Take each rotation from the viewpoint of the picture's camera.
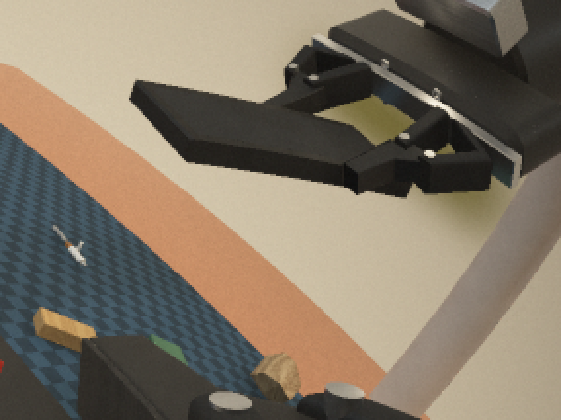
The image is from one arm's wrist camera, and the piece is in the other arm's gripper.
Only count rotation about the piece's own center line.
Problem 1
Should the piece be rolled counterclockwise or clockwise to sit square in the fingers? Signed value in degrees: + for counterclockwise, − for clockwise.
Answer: 5.2
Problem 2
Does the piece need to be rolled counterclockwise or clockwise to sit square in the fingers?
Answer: Counterclockwise
